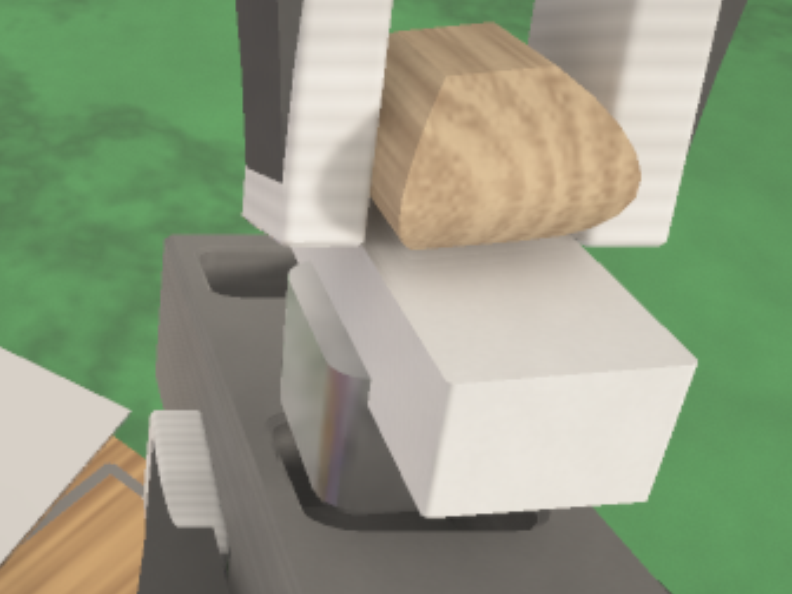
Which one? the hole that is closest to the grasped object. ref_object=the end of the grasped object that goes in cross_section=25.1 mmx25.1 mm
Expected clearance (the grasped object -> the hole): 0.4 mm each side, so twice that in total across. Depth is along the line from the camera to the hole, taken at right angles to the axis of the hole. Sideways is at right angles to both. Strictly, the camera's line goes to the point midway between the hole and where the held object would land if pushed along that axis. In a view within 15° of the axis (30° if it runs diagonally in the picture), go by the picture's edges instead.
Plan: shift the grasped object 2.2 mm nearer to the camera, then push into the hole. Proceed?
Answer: Not yet. That move goes the wrong way. Tilt the grasped object's tail end 9 degrees further from the camera, pivoting on its tip. Shift the grasped object 2.2 mm further from the camera. Then guide it straight in.
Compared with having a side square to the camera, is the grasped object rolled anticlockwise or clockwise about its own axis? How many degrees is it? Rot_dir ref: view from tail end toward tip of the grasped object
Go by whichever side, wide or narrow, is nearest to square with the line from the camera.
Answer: Anticlockwise, 22 degrees
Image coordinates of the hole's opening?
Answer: (396, 464)
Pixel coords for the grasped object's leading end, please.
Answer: (405, 441)
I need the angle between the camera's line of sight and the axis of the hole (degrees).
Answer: 61 degrees
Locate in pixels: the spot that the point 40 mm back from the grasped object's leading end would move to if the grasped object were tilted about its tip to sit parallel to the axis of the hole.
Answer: (485, 68)
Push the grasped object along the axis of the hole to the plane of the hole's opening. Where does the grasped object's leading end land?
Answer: (398, 474)
